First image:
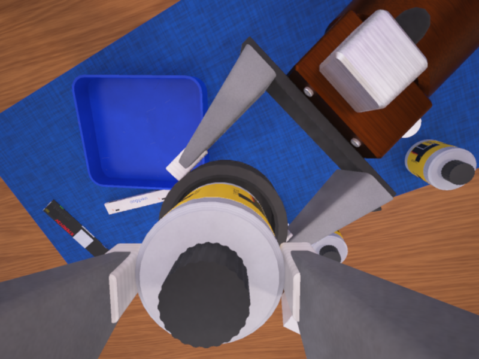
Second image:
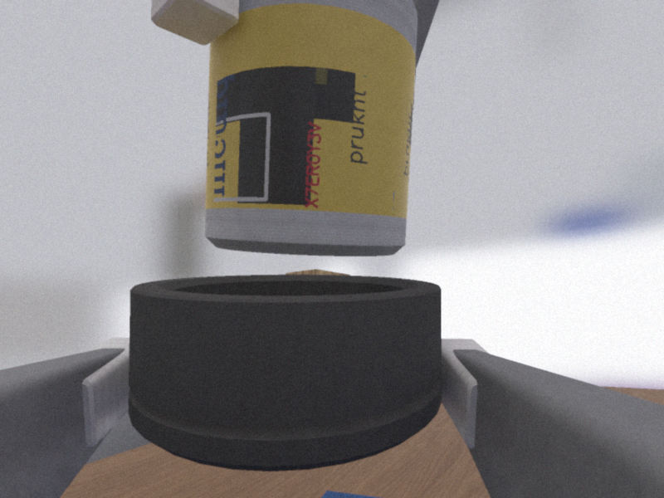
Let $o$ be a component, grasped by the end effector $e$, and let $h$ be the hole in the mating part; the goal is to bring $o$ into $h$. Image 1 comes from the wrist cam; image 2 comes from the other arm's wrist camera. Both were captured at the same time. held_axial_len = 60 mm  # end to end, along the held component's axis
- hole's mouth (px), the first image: (222, 229)
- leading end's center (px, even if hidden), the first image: (220, 227)
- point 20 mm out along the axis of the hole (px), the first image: (219, 247)
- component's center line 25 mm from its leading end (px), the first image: (216, 247)
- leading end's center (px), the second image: (306, 249)
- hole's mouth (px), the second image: (293, 282)
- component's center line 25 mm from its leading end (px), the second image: (311, 132)
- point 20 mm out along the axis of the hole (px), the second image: (293, 192)
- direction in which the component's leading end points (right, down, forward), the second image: [-0.05, 1.00, 0.05]
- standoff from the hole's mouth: 7.3 mm
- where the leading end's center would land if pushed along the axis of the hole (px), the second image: (306, 283)
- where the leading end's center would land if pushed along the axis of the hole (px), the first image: (221, 221)
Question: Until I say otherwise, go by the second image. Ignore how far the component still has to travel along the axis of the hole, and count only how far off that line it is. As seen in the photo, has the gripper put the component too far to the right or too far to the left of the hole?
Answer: It has put it too far to the right.
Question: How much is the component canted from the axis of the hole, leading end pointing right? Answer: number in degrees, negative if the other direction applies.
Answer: -2
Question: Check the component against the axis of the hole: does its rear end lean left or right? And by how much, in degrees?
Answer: 2° right
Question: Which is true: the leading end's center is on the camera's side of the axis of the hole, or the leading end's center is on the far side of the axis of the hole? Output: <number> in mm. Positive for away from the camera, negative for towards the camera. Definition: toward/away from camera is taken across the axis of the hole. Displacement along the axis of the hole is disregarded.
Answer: -2.8
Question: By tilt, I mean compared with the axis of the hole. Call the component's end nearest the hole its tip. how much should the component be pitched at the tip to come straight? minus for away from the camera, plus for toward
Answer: +4°
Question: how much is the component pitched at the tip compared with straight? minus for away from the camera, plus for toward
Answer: -4°
